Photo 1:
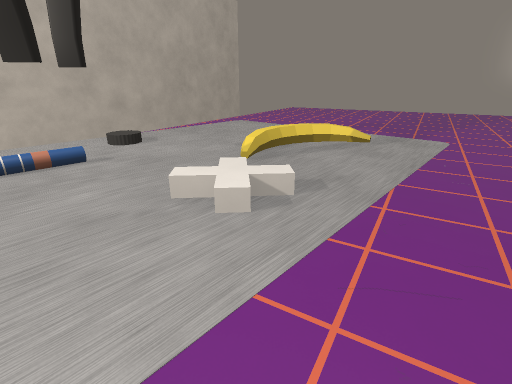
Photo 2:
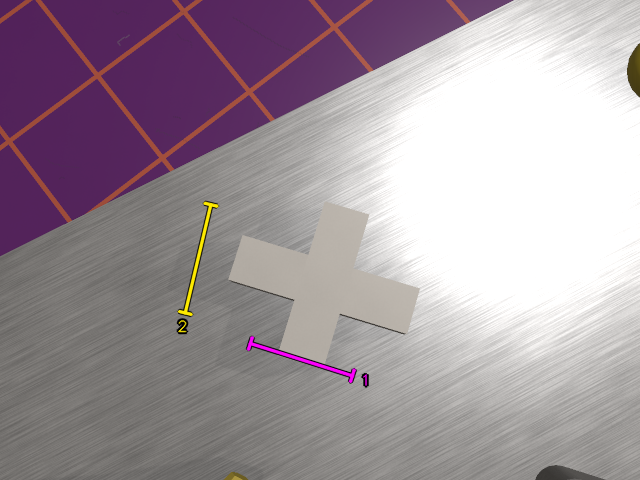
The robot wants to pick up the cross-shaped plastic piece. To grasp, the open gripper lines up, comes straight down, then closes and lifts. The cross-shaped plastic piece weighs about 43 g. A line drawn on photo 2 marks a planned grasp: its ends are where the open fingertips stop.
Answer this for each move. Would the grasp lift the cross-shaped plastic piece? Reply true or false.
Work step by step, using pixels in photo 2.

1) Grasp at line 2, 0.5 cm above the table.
Open fingertips: (185, 312) and (210, 204)
Way in: clear.
Between the pads: nothing. They close 0.8 cm to the side of it.
Answer: false
